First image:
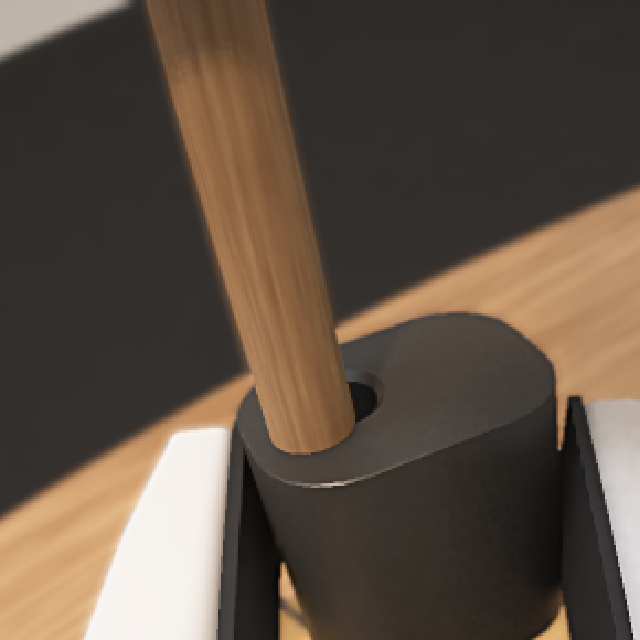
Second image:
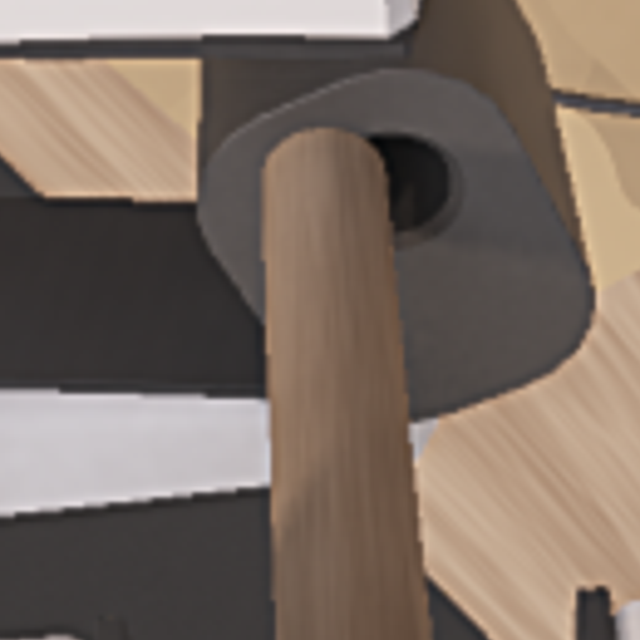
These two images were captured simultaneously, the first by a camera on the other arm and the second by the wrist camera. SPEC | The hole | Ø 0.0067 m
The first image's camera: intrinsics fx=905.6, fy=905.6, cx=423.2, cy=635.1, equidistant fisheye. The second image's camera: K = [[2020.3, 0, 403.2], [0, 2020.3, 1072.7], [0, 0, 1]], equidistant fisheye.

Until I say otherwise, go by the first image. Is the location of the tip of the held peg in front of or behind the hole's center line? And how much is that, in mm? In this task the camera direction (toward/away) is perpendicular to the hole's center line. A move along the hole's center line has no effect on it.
in front, 3.1 mm

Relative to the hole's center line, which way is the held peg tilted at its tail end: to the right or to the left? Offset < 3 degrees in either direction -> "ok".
ok

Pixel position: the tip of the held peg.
[312, 426]

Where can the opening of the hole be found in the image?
[333, 398]

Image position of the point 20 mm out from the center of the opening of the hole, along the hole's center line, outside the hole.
[276, 155]

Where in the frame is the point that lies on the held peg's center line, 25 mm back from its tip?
[229, 102]

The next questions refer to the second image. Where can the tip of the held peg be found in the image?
[323, 177]

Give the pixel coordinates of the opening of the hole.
[389, 192]

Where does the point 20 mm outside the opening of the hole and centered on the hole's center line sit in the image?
[415, 438]

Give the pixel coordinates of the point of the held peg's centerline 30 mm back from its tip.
[349, 579]

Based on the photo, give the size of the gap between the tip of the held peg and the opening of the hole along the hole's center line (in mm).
0.2 mm

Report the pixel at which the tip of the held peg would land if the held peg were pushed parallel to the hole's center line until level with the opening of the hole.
[323, 176]

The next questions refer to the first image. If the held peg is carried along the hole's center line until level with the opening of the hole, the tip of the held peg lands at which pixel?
[313, 427]

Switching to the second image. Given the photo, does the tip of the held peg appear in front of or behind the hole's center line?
in front

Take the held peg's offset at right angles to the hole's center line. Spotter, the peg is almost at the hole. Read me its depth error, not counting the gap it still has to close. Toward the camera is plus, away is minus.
+1.4 mm
